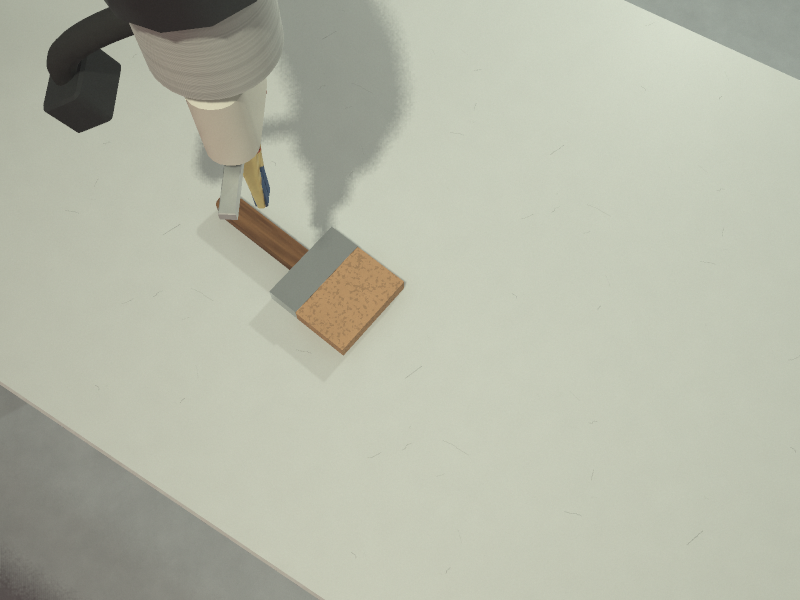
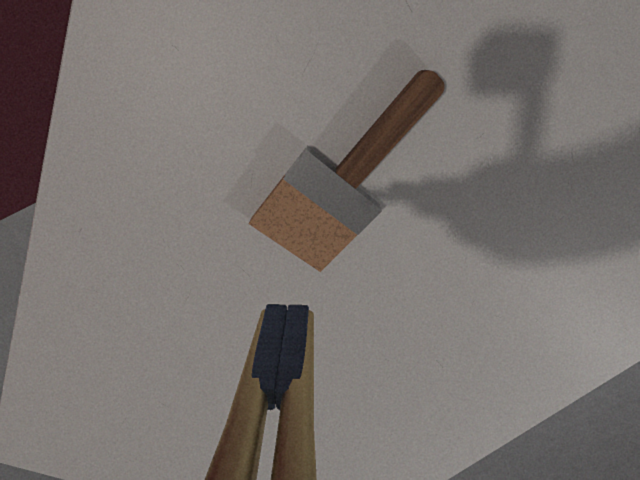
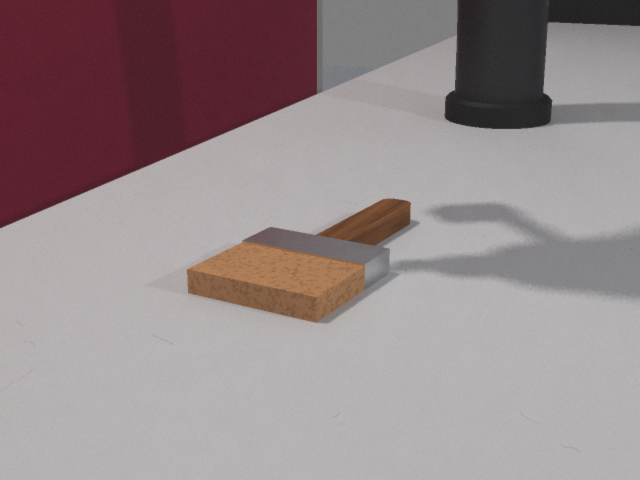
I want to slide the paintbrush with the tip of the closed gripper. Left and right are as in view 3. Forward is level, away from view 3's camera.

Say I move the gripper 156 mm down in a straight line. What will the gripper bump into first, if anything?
The paintbrush
